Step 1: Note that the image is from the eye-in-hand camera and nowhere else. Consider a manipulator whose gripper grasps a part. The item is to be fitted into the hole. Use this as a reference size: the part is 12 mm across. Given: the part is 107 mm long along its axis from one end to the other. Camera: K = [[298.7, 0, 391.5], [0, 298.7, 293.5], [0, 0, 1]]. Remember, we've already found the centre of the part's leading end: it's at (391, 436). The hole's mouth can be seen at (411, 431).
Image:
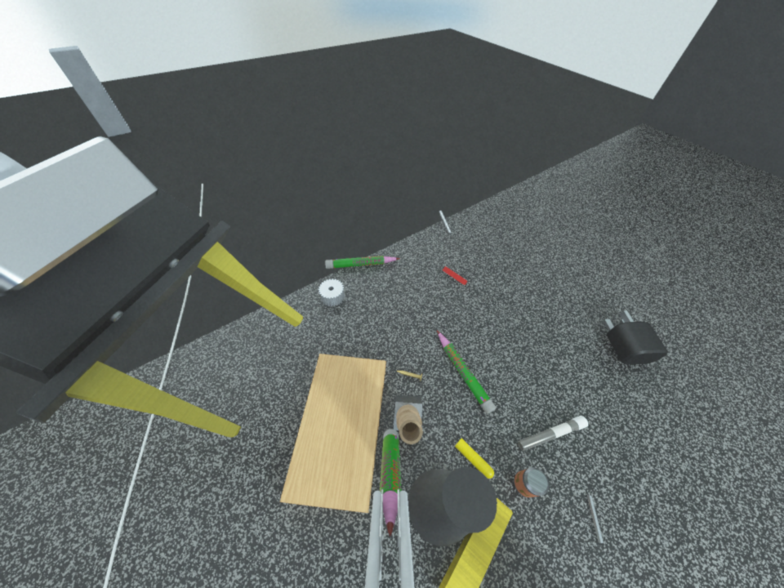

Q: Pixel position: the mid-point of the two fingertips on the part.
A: (390, 507)

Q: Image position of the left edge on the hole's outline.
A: (402, 432)

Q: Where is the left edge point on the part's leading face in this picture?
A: (384, 436)

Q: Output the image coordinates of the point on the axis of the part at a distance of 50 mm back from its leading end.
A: (390, 468)

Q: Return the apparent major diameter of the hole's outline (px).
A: 19 px

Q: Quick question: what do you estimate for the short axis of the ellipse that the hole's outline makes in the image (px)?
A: 18 px

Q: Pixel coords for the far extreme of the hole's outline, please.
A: (411, 441)

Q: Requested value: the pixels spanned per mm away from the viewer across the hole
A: 1.2

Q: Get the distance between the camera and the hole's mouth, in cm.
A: 27.9 cm

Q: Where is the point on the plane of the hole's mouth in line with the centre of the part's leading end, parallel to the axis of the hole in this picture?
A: (391, 430)

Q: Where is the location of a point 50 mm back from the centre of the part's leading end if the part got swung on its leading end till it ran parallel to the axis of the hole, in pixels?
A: (390, 461)

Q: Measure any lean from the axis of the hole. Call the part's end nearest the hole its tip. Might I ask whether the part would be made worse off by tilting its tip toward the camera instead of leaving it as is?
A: Yes

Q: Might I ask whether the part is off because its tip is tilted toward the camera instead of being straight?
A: Yes

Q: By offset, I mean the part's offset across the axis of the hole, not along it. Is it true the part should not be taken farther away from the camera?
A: No

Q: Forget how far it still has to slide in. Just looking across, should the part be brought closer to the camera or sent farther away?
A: farther away

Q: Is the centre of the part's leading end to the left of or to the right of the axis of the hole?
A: left
